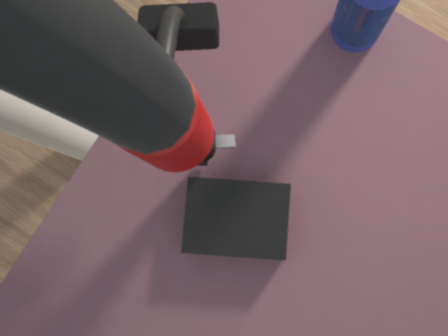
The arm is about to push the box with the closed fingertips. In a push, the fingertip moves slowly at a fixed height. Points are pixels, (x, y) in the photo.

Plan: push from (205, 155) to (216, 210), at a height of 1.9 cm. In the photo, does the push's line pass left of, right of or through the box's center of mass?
Left of it

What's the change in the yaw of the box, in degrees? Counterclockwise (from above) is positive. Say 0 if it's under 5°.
20
